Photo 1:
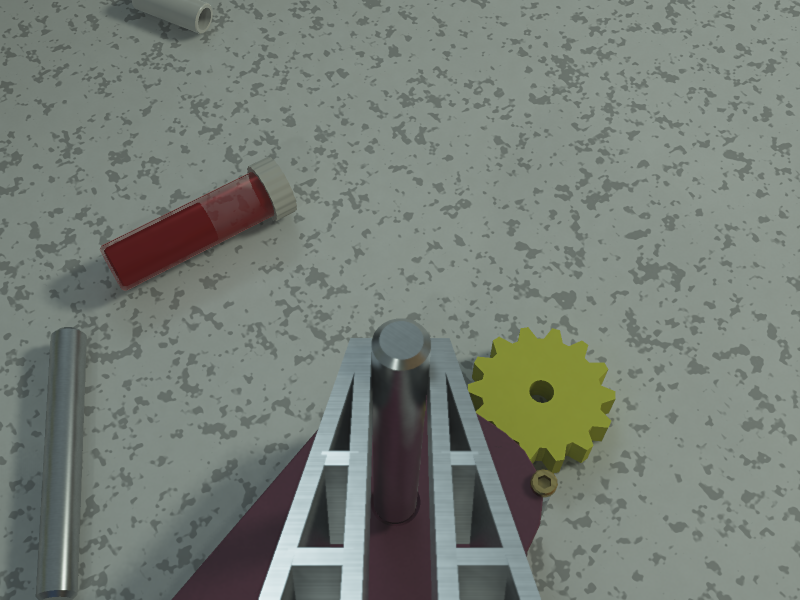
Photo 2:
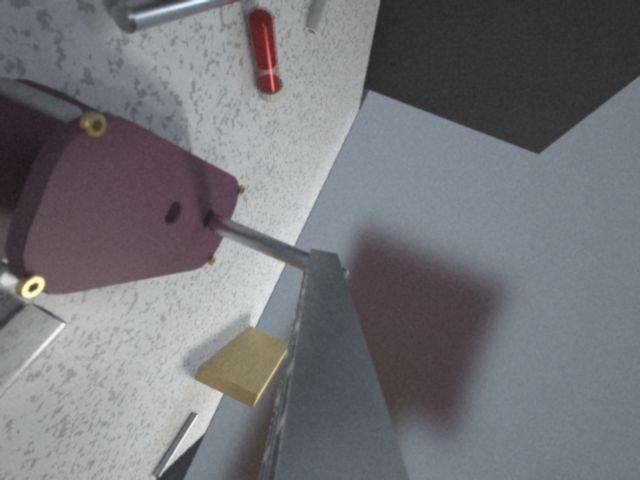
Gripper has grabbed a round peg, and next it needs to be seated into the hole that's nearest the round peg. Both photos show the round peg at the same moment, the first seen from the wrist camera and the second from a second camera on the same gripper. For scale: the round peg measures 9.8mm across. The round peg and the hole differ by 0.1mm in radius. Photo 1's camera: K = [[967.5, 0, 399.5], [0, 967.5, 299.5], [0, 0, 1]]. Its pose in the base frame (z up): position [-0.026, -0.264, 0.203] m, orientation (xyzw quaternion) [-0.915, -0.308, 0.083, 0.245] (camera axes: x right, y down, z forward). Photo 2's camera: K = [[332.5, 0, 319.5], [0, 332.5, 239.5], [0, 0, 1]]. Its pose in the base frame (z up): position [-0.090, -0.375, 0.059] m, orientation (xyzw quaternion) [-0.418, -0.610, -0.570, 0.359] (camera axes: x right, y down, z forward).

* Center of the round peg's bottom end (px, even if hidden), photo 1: (395, 503)
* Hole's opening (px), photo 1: (395, 501)
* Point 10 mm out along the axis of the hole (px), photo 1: (395, 487)
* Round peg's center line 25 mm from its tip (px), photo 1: (396, 461)
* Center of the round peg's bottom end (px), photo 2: (211, 221)
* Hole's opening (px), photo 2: (209, 218)
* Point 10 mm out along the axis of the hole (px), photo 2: (226, 226)
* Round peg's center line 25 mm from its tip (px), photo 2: (255, 240)
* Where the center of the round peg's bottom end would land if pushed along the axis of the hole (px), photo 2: (207, 219)
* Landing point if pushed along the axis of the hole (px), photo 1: (395, 507)
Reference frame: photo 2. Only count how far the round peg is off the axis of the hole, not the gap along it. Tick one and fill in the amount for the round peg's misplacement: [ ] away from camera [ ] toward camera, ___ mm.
Toward camera, 1.0 mm
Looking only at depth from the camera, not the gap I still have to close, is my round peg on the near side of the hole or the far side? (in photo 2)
It's on the near side.
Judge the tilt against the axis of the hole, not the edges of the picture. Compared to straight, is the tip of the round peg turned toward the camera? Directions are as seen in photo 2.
Yes
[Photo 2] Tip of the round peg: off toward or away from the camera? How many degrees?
Toward, 2°
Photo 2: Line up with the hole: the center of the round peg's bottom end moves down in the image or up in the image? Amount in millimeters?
0.8 mm up
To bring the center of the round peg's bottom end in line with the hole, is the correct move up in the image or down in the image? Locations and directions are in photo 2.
Up
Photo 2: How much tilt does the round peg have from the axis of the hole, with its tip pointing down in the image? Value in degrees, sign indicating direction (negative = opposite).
1
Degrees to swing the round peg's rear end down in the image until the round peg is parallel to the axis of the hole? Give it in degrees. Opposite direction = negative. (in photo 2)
1
